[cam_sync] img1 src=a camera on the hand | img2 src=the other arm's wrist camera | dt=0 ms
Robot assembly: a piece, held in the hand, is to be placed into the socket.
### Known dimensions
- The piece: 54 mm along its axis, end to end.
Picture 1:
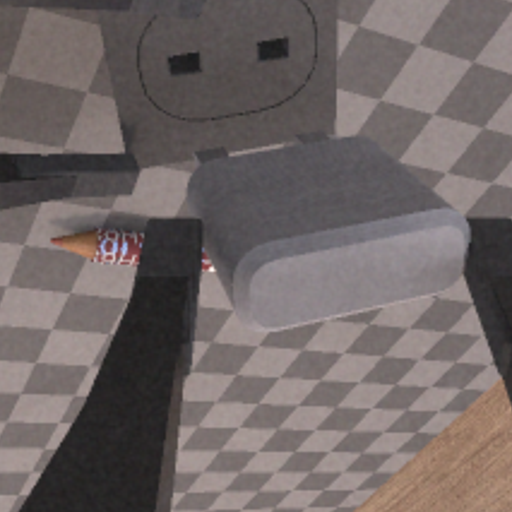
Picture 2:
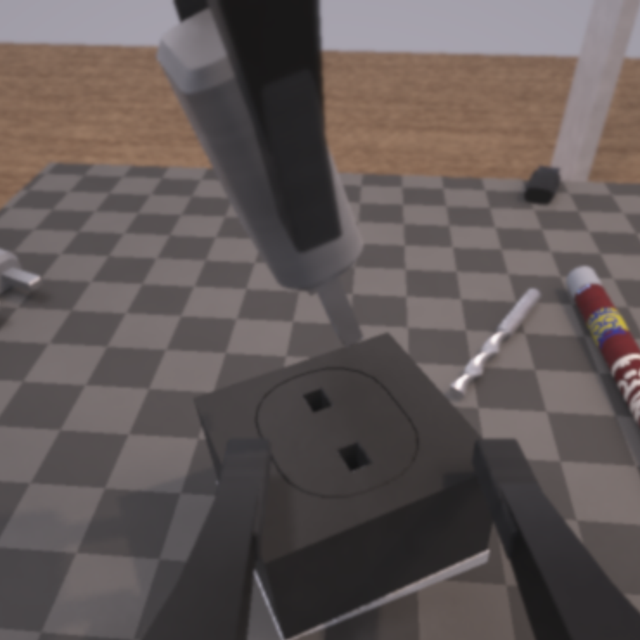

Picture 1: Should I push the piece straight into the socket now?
No. Tilt the piece's rear end 8 deg left and 14 deg to the far side, pivoting on its tip. Twist it 4 deg counterclockwise, as seen from its rear end. Shift the piece 0.001 m right and 0.001 m to the near side. Then guide it straight in.

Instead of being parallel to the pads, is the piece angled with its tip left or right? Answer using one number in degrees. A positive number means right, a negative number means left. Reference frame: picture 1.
-17
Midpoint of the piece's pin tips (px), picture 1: (259, 148)
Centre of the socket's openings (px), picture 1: (229, 57)
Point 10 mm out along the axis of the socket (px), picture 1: (238, 79)
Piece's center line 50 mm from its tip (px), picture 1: (350, 263)
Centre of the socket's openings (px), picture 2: (334, 426)
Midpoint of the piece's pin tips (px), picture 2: (331, 309)
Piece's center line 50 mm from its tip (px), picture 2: (221, 61)
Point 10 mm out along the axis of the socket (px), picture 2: (331, 396)
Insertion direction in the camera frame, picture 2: [0.08, 0.71, 0.70]
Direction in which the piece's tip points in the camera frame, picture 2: [0.35, 0.65, 0.68]
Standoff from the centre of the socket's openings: 0.035 m
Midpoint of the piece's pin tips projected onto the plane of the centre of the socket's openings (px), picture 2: (339, 426)
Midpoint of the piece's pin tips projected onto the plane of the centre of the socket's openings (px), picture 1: (227, 61)

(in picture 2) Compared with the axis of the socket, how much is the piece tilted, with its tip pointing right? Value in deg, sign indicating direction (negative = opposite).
16
